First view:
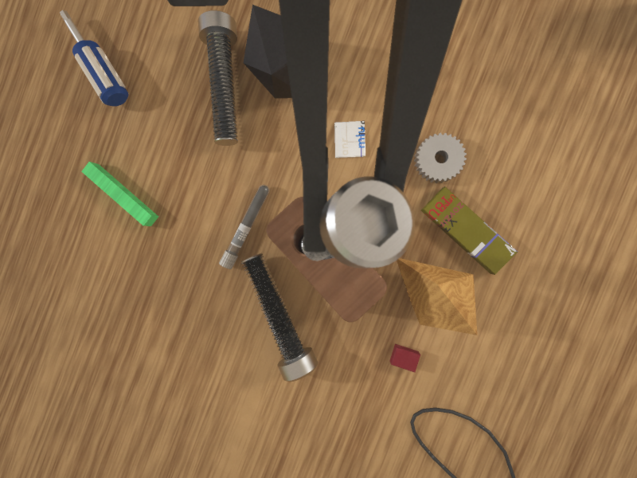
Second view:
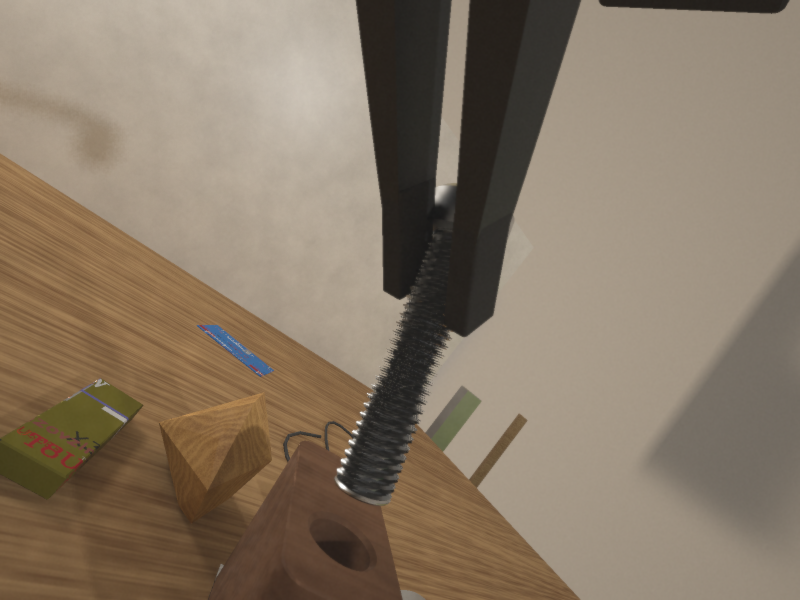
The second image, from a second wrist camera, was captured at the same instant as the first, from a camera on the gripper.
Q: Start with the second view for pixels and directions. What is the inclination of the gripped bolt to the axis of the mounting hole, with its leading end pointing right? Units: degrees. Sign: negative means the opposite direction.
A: 10
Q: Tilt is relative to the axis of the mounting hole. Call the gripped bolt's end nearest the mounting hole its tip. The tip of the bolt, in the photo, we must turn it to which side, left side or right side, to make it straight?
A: left
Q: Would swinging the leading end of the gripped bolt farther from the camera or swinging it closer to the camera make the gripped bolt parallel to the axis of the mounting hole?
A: Farther
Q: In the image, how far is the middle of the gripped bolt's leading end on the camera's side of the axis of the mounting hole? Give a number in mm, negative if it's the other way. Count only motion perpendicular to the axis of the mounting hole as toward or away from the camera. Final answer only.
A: -7
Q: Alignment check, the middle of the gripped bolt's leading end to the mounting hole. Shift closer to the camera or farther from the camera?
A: Closer
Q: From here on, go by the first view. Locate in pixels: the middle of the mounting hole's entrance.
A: [309, 238]
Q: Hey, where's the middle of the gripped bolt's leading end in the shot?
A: [316, 245]
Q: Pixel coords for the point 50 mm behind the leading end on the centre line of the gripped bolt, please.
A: [335, 237]
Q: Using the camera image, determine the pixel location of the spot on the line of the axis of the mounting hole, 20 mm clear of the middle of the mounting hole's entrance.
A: [308, 236]
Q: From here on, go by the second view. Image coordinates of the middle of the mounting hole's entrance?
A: [342, 539]
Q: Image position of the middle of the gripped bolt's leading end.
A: [361, 491]
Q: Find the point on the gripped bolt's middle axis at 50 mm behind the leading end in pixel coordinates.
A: [418, 344]
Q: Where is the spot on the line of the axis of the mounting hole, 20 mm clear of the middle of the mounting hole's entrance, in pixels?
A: [377, 481]
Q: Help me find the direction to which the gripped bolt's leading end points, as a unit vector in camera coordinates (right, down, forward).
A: [-0.37, 0.92, -0.13]
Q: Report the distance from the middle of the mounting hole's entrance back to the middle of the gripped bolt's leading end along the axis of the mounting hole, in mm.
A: 12 mm
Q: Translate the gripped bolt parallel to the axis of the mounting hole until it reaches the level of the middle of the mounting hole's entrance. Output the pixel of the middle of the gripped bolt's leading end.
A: [340, 525]
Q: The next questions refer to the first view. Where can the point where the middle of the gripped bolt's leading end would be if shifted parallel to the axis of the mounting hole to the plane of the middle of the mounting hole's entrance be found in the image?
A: [316, 246]
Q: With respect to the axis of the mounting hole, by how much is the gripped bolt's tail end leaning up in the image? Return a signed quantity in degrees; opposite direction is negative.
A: 1
